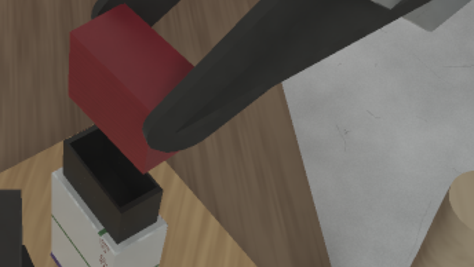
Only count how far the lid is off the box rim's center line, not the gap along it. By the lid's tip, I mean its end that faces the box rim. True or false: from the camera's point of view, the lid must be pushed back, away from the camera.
False
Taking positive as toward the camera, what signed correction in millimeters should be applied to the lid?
+3.3 mm
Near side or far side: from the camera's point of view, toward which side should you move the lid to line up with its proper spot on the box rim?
Near side
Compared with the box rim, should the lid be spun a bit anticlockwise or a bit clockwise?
clockwise
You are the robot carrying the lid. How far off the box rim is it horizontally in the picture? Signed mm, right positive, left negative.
+3.6 mm
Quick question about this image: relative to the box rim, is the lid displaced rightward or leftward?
It's displaced rightward.
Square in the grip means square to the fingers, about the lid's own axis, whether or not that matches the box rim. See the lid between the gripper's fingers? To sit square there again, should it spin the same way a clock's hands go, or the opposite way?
It should spin the same way as a clock's hands, by 19.4°.
